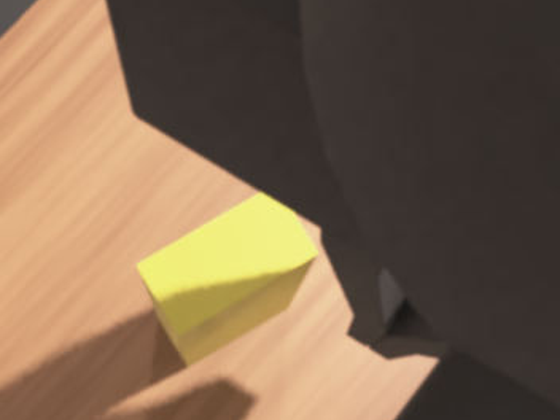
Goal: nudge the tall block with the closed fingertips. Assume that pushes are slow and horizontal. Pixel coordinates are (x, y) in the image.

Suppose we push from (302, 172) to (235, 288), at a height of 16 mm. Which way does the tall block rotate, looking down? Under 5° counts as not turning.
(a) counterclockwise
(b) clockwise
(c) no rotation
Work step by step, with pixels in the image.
In the image, it goes mostly down.
The center of mass is at (224, 290). Projected to the push's height, it's at (223, 306).
The push's line passes through the center of mass.
Pushing down, through the center of mass, slides it with almost no turn.
Answer: c
